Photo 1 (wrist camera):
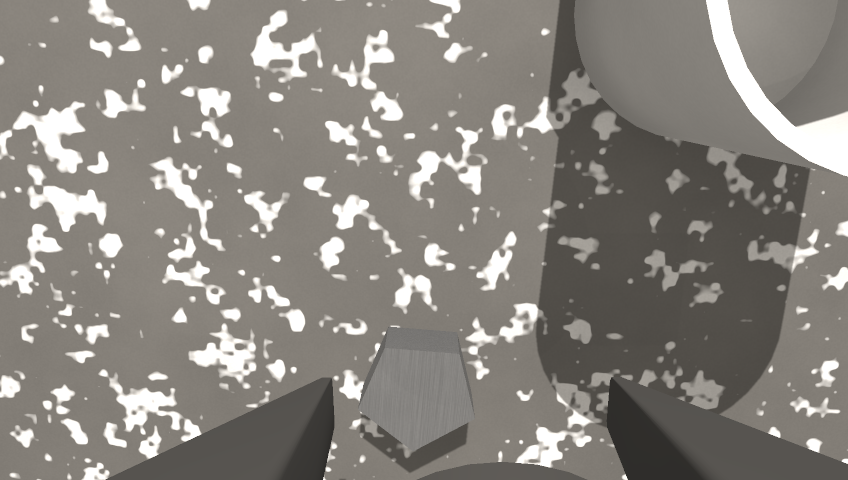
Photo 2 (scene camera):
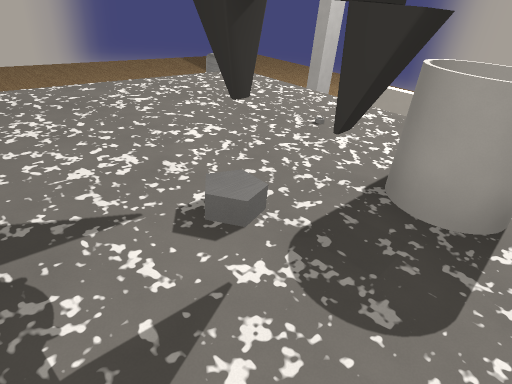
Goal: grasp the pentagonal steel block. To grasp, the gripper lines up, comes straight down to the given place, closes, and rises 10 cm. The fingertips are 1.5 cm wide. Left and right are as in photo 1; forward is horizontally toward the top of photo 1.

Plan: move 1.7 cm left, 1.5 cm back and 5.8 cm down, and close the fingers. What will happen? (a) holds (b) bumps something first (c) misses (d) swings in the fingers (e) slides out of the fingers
a

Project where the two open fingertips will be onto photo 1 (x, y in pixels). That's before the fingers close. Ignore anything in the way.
(313, 356) and (510, 355)

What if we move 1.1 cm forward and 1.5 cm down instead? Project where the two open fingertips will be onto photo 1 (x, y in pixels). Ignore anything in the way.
(340, 338) and (595, 338)

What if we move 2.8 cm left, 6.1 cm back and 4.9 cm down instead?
(285, 479) and (480, 479)

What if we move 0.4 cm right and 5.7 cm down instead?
(370, 318) and (572, 317)

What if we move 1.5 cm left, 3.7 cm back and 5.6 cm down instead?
(319, 411) and (514, 411)

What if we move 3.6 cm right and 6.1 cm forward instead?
(477, 168) and (785, 166)

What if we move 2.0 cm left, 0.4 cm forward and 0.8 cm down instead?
(264, 371) and (526, 371)

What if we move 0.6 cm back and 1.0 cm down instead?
(340, 401) and (595, 400)
